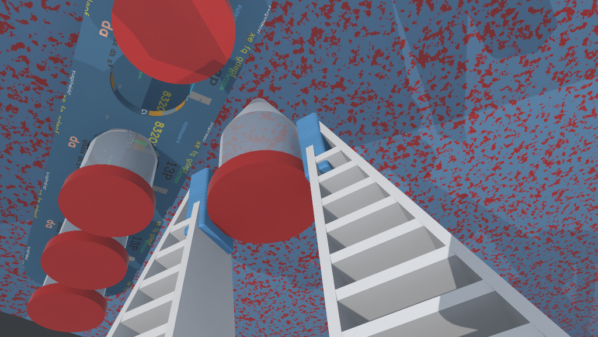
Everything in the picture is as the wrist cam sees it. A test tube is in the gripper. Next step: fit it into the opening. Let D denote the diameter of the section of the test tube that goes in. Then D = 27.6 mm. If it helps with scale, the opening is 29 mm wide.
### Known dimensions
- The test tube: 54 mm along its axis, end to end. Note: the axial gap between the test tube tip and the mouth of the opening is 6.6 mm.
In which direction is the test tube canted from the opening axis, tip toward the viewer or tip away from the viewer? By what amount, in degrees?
0°
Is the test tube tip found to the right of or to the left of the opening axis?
right
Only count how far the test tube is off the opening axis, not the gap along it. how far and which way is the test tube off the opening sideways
41 mm right
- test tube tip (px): (258, 105)
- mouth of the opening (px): (150, 85)
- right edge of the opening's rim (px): (190, 91)
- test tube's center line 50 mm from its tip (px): (264, 196)
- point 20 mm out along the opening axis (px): (141, 114)
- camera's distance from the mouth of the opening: 17.5 cm
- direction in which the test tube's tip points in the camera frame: [-0.10, -0.65, 0.76]
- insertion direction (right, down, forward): [-0.10, -0.65, 0.76]
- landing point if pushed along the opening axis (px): (258, 96)
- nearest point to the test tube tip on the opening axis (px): (147, 94)
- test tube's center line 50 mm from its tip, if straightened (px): (264, 196)
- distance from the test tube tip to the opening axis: 41 mm
